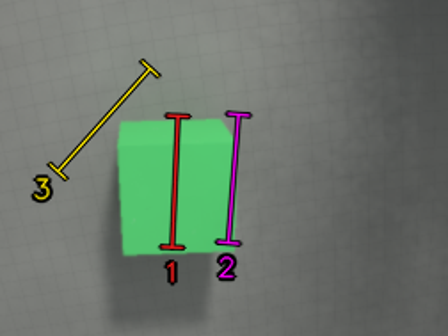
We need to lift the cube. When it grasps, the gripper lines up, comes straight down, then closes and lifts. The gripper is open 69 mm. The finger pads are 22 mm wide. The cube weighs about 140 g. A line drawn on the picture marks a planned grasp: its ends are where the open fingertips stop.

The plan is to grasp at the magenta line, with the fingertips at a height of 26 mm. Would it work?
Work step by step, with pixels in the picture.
Open fingertips: [228, 242] and [238, 114]
Way in: clear.
The fingers overlap it by 28 mm from their tips.
Width at the pads: 53 mm
Once gripped, the pads press on it head-on.
Weight: about 140 g
Center of mass: [174, 182], 25 mm horizontally from the middle of where it's gripped
The pads can hold that.
Answer: Yes
